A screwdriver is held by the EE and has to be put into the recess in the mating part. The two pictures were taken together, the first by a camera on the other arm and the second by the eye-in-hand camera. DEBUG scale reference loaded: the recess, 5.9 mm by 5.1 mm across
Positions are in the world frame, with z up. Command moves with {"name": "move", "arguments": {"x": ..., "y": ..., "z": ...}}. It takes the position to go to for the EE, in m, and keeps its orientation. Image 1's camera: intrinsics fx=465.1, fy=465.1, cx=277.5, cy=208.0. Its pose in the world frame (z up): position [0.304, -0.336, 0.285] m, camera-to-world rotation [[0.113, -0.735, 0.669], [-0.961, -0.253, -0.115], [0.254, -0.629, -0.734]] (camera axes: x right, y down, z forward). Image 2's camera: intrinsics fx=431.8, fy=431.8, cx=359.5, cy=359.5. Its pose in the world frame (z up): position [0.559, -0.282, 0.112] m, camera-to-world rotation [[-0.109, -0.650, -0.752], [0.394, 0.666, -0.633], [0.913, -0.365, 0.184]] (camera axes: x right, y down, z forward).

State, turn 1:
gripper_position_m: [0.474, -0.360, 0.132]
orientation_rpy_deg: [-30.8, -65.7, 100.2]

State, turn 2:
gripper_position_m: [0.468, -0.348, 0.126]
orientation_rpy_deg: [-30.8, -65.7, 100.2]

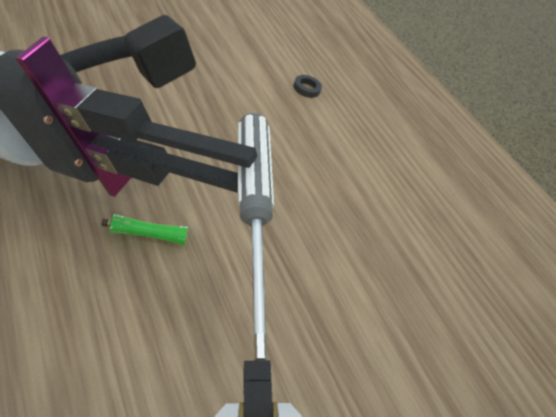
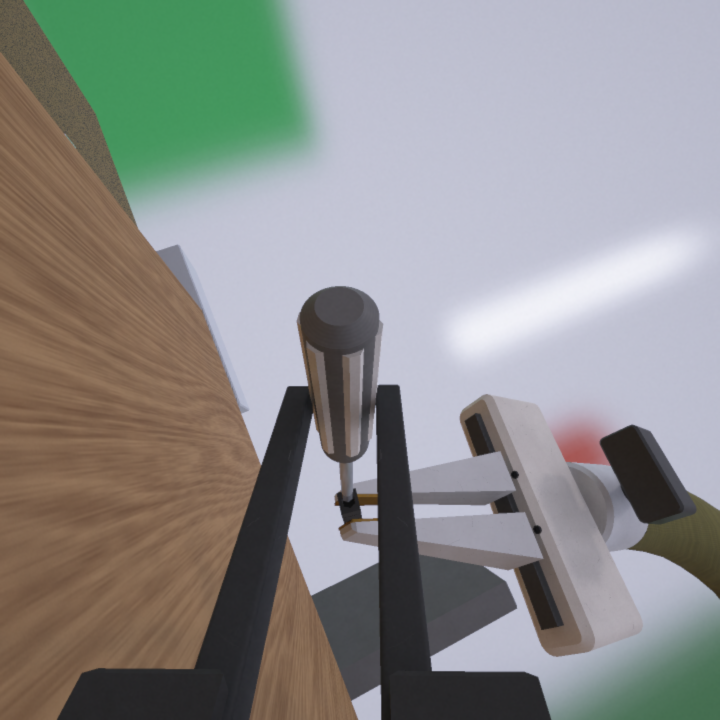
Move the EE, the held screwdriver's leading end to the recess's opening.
{"name": "move", "arguments": {"x": 0.466, "y": -0.347, "z": 0.126}}
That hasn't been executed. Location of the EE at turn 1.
[0.474, -0.360, 0.132]
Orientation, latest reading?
[-30.8, -65.7, 100.2]
